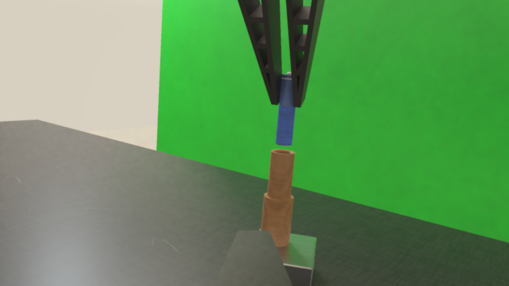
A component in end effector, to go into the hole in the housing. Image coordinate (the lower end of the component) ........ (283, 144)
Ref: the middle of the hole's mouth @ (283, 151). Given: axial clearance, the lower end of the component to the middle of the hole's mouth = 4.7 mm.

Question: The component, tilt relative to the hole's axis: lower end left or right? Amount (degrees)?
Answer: 0°
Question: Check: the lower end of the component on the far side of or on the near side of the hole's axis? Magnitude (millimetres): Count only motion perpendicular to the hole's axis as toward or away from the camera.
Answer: Can't tell exactly from this view: somewhere between 8.0 mm to the near side and 6.0 mm to the far side. I'd look again from closer, or from another side.
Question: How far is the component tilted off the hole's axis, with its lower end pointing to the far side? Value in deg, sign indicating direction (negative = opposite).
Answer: 0
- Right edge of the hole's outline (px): (291, 152)
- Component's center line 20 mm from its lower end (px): (286, 113)
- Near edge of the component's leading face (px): (283, 145)
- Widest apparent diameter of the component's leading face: 16 px
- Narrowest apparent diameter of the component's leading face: 3 px
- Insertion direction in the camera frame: [-0.08, 0.98, 0.18]
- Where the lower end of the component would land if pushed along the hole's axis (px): (283, 151)
